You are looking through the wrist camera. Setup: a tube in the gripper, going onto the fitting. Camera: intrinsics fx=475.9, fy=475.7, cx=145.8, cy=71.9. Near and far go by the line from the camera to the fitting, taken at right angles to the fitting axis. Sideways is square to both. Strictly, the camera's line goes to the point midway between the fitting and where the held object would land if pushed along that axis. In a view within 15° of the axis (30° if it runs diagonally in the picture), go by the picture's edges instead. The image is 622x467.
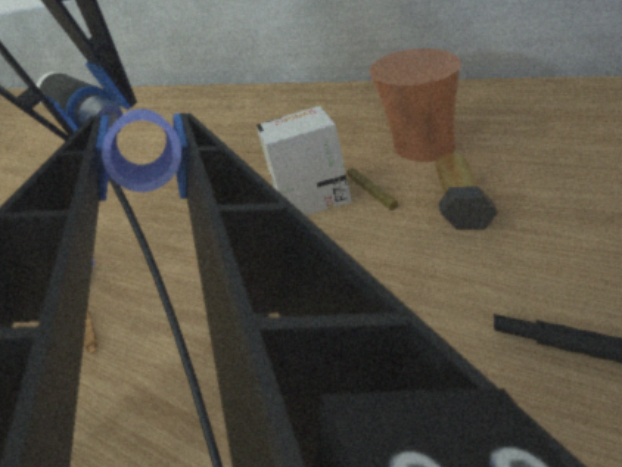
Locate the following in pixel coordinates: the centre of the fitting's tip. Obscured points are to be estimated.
x=109, y=121

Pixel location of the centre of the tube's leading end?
x=141, y=139

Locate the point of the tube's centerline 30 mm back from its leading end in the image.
x=141, y=151

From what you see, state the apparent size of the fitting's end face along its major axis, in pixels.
32 px

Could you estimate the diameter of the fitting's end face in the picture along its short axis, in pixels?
29 px

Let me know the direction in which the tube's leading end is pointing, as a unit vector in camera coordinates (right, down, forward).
[-0.01, 0.05, 1.00]

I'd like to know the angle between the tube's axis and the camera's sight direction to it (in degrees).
5 degrees

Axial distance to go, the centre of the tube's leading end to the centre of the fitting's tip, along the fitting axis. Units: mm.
30 mm

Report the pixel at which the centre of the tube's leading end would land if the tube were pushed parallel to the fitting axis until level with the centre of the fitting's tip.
x=109, y=121

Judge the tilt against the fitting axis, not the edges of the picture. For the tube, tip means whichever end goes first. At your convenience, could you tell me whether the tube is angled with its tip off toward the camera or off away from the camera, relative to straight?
Away

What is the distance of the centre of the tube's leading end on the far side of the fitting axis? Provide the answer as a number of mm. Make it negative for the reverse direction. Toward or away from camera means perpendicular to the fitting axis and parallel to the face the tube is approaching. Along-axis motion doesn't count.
0

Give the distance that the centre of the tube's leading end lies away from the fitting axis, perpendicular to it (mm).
0 mm

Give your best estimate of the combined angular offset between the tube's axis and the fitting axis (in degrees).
24 degrees
